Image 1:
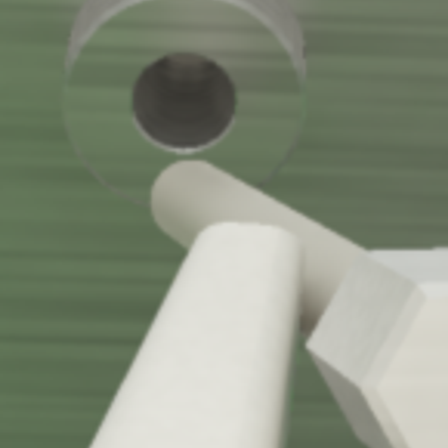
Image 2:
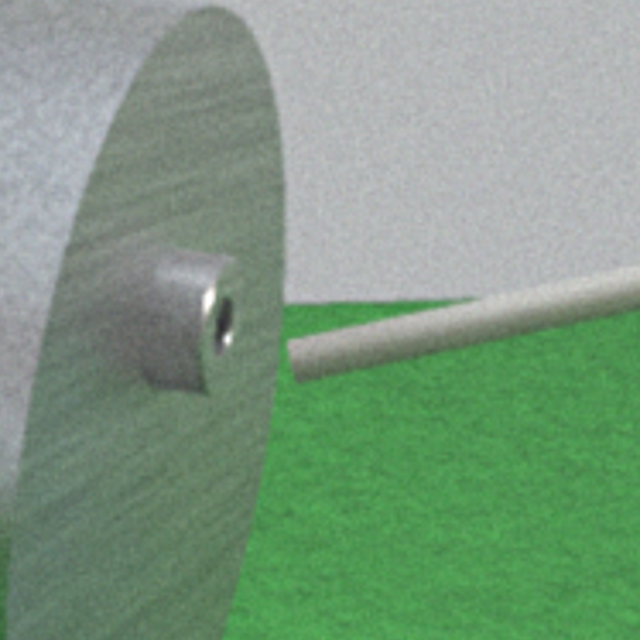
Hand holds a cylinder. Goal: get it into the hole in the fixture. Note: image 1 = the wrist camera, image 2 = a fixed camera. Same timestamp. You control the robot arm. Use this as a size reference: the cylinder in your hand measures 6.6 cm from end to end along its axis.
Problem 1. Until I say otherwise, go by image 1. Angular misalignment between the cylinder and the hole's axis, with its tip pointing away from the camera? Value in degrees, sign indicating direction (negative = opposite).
19
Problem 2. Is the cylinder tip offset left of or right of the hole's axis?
right
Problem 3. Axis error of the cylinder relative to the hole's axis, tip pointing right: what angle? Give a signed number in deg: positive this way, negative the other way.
-10
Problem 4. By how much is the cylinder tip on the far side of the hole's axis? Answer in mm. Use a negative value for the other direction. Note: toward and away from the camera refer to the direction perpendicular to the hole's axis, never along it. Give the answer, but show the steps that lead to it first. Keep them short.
Image 1: tip at [190, 200], hole at [184, 102]
Image 2: tip at [292, 362], hole at [223, 326]
Let g be the gap along the axis, d the offset away from image 1's camera, and s the offset to the right in image 1
s ≈ 0.8 mm
In image 1 it looks 6.1 mm out along the axis: 0.39 g + 0.92 d - 0.01 s = 6.1
In image 2 it looks 8.4 mm out along the axis: 0.97 g + 0.04 d + 0.26 s = 8.4
Solving: g = 8.3 mm, d = 3.1 mm
Answer: 3.1
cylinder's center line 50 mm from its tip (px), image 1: [378, 321]
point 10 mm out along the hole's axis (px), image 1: [179, 165]
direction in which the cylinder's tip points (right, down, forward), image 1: [-0.26, 0.00, 0.96]
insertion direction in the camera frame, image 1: [-0.07, -0.32, 0.95]
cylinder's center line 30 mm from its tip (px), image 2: [547, 307]
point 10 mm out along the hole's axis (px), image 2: [307, 339]
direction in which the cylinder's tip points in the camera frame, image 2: [-0.98, 0.21, -0.02]
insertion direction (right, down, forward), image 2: [-0.98, -0.13, 0.13]
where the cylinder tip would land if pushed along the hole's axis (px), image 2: [222, 352]
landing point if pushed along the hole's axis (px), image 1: [193, 146]
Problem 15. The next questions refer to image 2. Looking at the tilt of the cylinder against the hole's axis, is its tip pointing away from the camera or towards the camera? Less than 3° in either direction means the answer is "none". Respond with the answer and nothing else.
towards
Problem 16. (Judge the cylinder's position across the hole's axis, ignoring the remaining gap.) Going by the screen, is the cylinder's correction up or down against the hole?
The correction is up on the screen.
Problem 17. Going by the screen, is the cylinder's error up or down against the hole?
The error is down on the screen.
